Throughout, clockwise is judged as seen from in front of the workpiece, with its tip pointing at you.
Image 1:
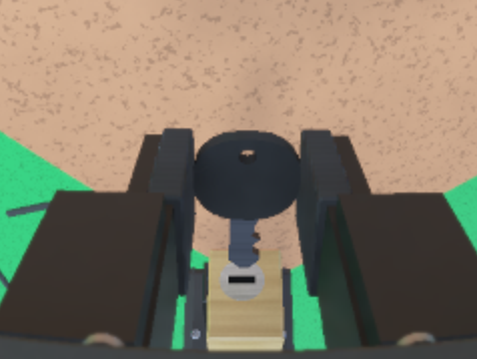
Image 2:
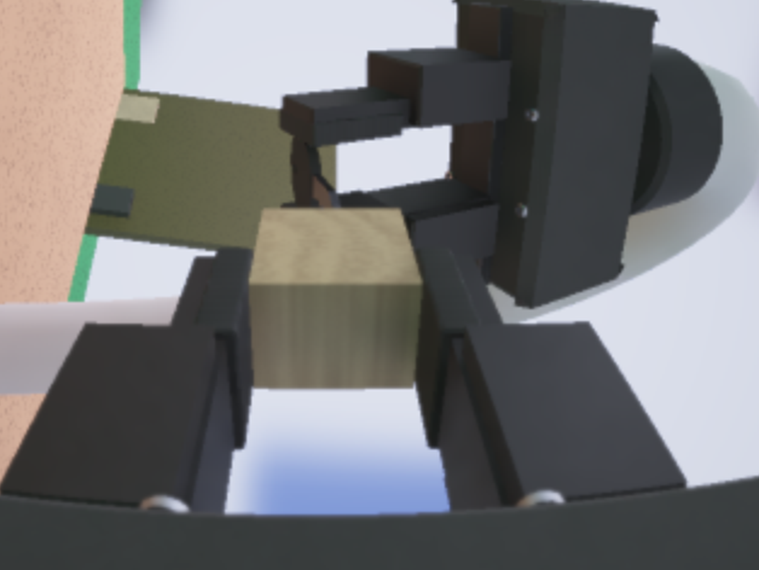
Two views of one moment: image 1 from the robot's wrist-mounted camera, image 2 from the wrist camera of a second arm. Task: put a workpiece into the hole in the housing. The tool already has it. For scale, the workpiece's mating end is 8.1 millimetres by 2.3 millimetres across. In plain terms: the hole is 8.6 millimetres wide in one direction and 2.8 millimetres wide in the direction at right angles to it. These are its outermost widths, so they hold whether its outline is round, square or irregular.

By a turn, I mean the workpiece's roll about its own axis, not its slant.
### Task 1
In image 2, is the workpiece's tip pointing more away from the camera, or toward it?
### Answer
toward
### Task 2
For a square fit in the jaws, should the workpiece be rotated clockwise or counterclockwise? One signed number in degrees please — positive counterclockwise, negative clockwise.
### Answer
0
